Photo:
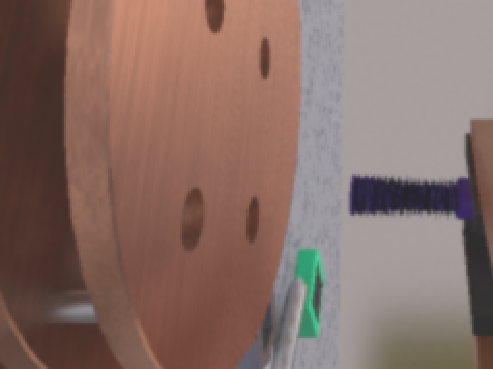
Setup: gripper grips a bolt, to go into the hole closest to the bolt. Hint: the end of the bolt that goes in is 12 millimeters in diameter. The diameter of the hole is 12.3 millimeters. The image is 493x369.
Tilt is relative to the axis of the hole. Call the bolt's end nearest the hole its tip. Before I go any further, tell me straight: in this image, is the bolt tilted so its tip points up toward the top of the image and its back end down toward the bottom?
Yes

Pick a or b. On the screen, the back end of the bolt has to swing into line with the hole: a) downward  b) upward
b

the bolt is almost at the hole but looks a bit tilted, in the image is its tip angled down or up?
its tip is angled up.

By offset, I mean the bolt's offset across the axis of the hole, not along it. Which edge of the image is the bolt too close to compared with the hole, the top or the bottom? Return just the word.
top

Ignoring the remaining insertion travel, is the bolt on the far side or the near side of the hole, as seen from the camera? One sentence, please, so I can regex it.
It is on the far side.

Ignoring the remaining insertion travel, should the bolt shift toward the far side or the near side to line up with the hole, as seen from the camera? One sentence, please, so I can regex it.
It should shift toward the near side.
